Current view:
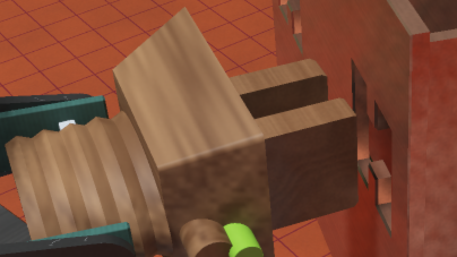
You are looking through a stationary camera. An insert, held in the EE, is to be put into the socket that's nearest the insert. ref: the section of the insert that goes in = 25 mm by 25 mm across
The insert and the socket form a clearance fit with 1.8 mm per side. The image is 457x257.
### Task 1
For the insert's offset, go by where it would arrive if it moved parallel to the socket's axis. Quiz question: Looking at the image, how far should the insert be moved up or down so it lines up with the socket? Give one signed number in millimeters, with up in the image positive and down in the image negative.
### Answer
-5.1 mm

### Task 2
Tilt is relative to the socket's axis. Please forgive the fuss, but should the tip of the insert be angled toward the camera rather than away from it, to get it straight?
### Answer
Yes

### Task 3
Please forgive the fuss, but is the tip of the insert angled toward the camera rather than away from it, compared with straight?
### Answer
No

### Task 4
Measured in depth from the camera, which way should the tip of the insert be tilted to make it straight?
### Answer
Toward the camera

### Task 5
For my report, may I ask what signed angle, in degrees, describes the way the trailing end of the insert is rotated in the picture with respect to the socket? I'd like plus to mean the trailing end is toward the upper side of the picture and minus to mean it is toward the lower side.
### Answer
-4.0°

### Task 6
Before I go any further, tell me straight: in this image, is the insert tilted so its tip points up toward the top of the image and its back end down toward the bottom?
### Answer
Yes

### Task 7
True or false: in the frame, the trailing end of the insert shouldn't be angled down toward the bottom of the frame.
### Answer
True

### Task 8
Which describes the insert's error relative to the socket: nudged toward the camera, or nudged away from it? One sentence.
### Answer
It's nudged away from the camera.
